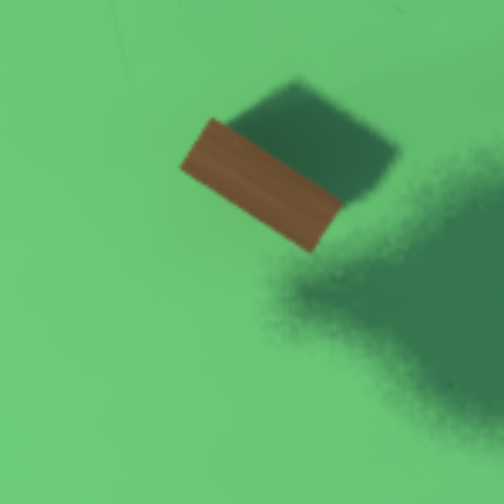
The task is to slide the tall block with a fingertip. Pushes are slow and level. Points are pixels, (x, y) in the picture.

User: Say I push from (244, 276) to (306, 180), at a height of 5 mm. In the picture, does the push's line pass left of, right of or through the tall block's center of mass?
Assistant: Right of it

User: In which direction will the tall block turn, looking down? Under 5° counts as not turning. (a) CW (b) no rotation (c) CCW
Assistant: c
